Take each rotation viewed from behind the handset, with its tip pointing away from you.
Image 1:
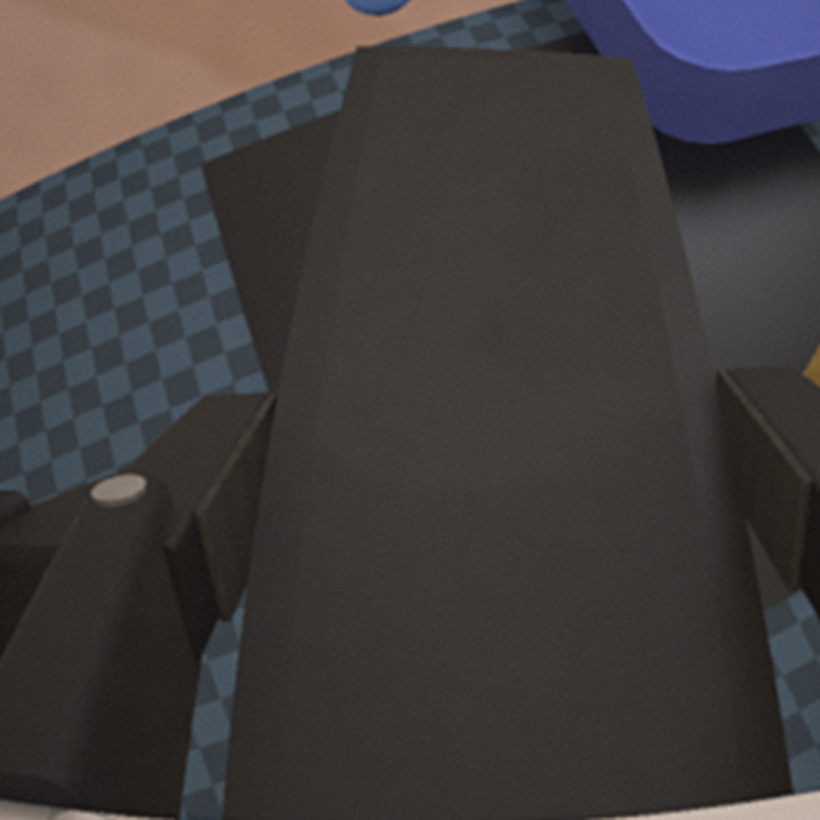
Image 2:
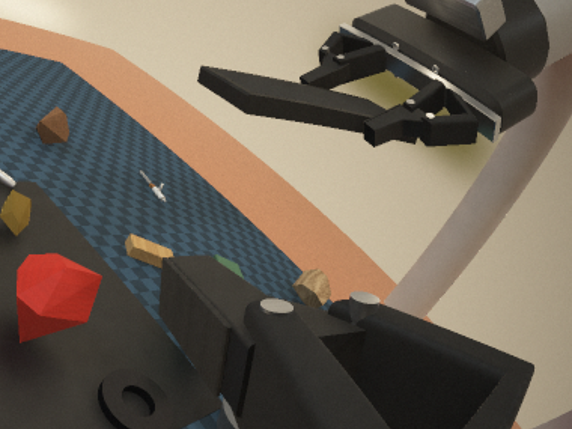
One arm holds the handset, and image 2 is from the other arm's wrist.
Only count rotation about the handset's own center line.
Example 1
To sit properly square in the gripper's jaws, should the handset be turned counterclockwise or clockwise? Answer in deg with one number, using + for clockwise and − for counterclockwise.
-5
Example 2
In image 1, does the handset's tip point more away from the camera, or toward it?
Away
